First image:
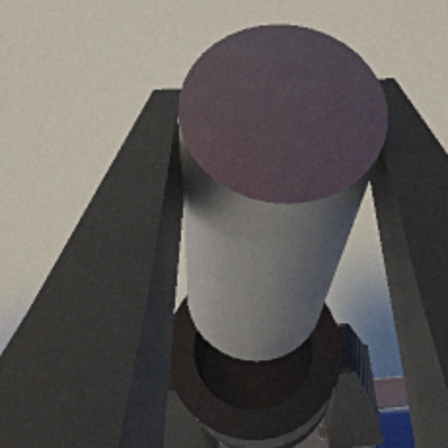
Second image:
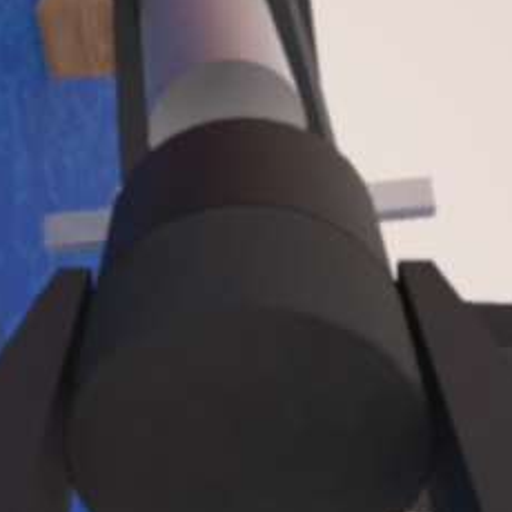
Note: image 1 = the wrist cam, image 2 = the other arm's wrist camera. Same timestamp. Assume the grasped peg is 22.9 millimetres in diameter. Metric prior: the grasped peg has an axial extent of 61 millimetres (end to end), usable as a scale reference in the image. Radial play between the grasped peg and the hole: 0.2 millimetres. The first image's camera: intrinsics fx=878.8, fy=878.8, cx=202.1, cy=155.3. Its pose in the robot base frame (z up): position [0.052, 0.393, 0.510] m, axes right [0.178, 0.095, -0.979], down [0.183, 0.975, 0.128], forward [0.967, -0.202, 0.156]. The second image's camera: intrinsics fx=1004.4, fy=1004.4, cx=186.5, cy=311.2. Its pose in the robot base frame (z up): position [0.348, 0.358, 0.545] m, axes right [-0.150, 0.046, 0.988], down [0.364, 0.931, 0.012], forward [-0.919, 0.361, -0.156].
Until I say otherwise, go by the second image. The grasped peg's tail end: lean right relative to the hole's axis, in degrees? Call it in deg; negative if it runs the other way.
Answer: -6
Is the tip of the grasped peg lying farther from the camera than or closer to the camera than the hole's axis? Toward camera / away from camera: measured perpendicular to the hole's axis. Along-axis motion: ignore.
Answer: closer
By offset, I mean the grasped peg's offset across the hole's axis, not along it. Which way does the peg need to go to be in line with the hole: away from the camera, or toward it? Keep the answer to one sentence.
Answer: It needs to go away from the camera.
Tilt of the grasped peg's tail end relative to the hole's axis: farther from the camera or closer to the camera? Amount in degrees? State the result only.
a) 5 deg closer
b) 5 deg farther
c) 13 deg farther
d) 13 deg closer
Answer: a
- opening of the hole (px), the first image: (252, 348)
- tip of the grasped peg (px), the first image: (254, 294)
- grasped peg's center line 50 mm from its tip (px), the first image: (275, 156)
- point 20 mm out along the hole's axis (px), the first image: (248, 328)
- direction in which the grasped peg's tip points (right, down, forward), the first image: [0.00, 0.47, 0.88]
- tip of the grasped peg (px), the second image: (227, 133)
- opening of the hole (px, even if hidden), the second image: (242, 244)
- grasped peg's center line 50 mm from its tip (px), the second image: (201, 7)
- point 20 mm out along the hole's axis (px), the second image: (241, 177)
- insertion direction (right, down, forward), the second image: [-0.04, 0.54, -0.84]
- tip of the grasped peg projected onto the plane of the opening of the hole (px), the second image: (227, 212)
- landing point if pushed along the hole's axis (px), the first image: (259, 324)
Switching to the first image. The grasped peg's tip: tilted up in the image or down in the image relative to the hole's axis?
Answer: down
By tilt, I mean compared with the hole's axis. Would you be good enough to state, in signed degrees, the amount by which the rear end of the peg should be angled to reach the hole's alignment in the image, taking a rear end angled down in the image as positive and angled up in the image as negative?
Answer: +6°
